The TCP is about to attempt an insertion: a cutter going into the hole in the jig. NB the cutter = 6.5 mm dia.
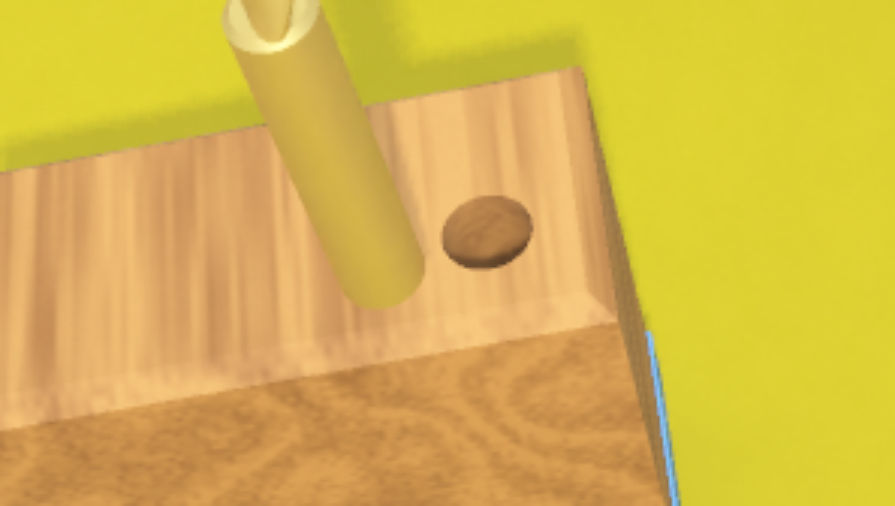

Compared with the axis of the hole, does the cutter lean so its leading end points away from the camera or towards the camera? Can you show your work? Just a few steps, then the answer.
If it were straight, the cutter would be seen about 38° from end-on
It's seen about 35° from end-on
Its rear end leans 38 - 35 = 3° towards the camera, so its leading end points away from the camera
Final answer: Away
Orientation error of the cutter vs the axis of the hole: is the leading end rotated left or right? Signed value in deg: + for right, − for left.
+2
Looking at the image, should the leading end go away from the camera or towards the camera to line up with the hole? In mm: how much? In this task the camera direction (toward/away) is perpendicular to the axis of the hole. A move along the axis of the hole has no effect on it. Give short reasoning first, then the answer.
Leading end at (384, 275), hole at (486, 232)
Gap along the axis ≈ 6.3 mm
Pushed straight in, it lands at (400, 325)
Its miss has a component of 62.0 px towards the camera
Scale that way ≈ 10.54 px/mm
Offset = 62.0 / 10.54 = 5.9 mm
Final answer: 5.9 mm away
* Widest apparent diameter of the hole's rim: 93 px
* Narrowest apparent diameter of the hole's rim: 73 px
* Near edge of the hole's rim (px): (498, 267)
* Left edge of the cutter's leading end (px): (350, 287)
